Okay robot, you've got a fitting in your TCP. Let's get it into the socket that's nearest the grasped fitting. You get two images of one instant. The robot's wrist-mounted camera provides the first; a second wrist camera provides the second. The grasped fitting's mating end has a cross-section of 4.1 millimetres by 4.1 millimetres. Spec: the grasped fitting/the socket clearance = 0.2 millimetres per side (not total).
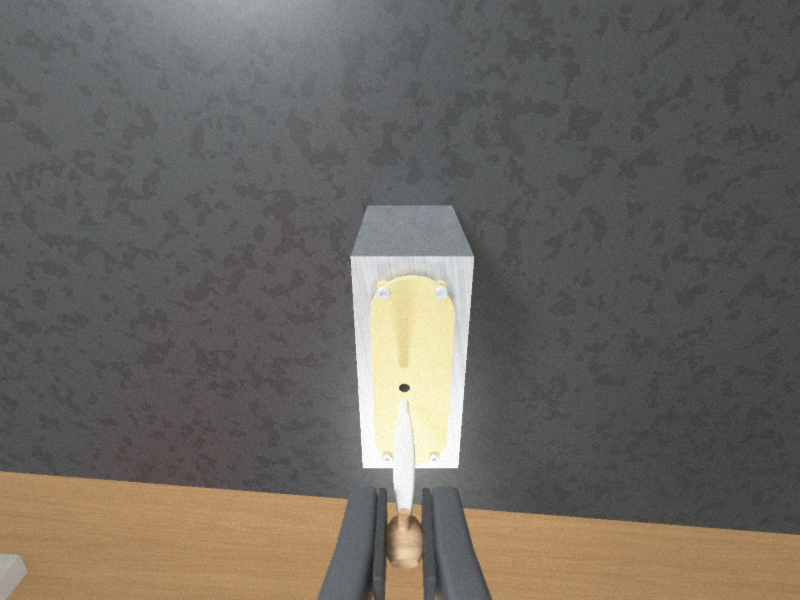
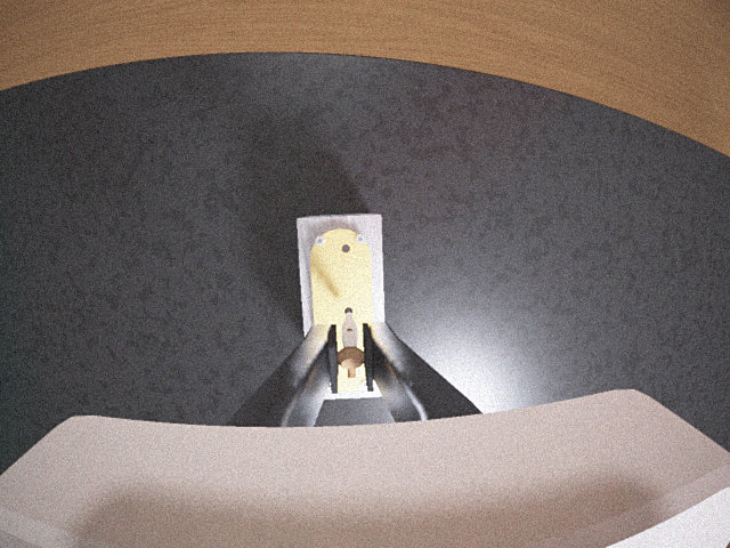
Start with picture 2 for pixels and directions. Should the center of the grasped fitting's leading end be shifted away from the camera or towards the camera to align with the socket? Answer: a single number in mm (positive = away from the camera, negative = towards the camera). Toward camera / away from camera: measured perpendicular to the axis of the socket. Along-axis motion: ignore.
0
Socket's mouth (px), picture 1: [404, 387]
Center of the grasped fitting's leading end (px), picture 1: [404, 403]
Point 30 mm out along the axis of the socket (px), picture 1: [404, 441]
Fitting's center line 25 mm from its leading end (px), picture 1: [404, 451]
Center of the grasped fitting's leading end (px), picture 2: [348, 316]
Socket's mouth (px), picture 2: [348, 311]
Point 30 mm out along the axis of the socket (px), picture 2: [349, 327]
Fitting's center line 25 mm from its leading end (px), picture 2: [349, 331]
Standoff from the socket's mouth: 10 mm
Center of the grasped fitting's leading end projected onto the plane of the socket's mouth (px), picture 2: [348, 311]
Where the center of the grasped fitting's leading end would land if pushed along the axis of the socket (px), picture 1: [404, 387]
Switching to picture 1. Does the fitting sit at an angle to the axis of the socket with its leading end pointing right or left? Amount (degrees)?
0°
